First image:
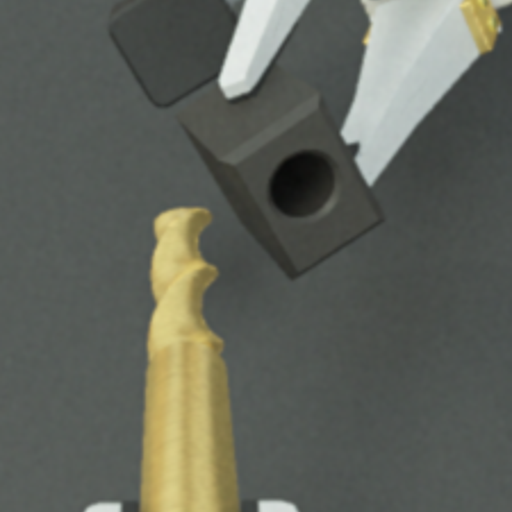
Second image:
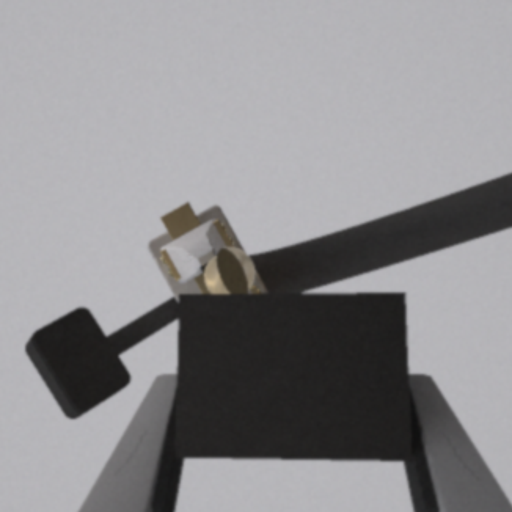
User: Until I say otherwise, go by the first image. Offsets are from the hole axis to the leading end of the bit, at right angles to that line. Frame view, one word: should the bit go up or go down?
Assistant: up
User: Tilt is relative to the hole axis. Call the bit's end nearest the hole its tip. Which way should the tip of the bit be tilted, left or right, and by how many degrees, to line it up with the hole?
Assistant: Left, 13 degrees
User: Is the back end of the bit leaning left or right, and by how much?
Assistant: Left, 13°
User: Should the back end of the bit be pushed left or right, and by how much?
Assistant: Right, 13°
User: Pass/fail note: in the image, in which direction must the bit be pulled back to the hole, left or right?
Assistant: Right
